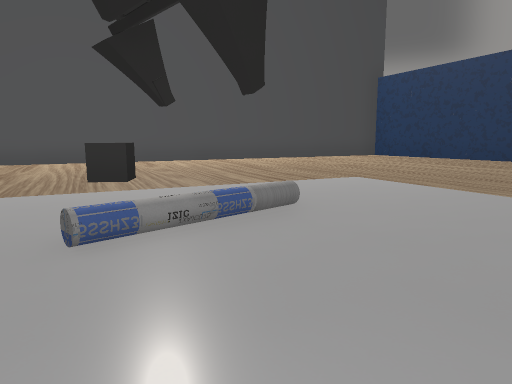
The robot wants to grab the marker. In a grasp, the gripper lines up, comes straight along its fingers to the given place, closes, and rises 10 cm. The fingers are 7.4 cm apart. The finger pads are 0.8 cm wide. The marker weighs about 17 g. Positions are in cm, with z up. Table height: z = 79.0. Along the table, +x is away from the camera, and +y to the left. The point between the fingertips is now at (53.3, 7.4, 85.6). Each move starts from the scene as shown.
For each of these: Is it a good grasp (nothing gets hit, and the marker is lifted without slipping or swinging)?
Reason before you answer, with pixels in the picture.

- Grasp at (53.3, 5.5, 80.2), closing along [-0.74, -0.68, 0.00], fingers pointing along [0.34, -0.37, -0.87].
Open fingertips: (203, 187) and (286, 201)
Their height above the table: 1.2 cm
Way in: clear.
The fingers overlap it by 0.7 cm from their tips.
Width at the pads: 1.4 cm
Once gripped, the pads press on it about 15° from head-on.
Weight: about 17 g
Center of mass: (207, 205)
The pads can hold that.
Answer: Yes.

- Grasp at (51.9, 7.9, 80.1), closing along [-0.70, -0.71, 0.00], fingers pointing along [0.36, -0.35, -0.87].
Open fingertips: (159, 192) and (241, 208)
Their height above the table: 1.1 cm
Way in: clear.
The fingers overlap it by 0.8 cm from their tips.
Width at the pads: 1.5 cm
Once gripped, the pads press on it about 10° from head-on.
Weight: about 17 g
Center of mass: (207, 205)
The pads can hold that.
Answer: Yes.

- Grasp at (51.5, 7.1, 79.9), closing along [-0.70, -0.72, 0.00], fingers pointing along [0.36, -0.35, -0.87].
Open fingertips: (171, 197) and (258, 215)
Their height above the table: 0.9 cm
Way in: clear.
The fingers overlap it by 1.1 cm from their tips.
Width at the pads: 1.5 cm
Once gripped, the pads press on it head-on.
Weight: about 17 g
Center of mass: (207, 205)
The pads can hold that.
Answer: Yes.

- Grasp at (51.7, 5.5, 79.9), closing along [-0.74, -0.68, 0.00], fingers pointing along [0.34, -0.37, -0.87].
Open fingertips: (200, 196) and (289, 214)
Their height above the table: 0.9 cm
Way in: clear.
The fingers overlap it by 1.0 cm from their tips.
Width at the pads: 1.6 cm
Once gripped, the pads press on it about 5° from head-on.
Weight: about 17 g
Center of mass: (207, 205)
The pads can hold that.
Answer: Yes.

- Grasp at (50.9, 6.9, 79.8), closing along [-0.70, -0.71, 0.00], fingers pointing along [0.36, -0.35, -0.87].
Open fingertips: (171, 200) and (261, 219)
Their height above the table: 0.8 cm
Way in: clear.
The fingers overlap it by 1.1 cm from their tips.
Width at the pads: 1.6 cm
Once gripped, the pads press on it head-on.
Weight: about 17 g
Center of mass: (207, 205)
The pads can hold that.
Answer: Yes.

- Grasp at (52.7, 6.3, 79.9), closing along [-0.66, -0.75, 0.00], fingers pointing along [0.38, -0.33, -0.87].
Open fingertips: (184, 194) and (276, 209)
Their height above the table: 0.9 cm
Way in: clear.
The fingers overlap it by 1.1 cm from their tips.
Width at the pads: 1.5 cm
Once gripped, the pads press on it about 5° from head-on.
Weight: about 17 g
Center of mass: (207, 205)
The pads can hold that.
Answer: Yes.
